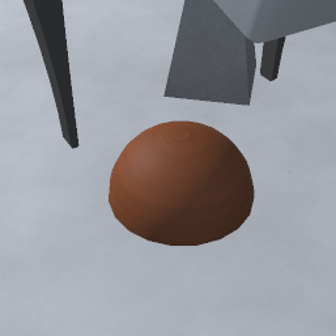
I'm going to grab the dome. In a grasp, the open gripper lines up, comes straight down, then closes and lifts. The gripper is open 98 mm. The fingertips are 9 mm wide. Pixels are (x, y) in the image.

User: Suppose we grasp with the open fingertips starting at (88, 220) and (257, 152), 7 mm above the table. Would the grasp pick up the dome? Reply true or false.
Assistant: true
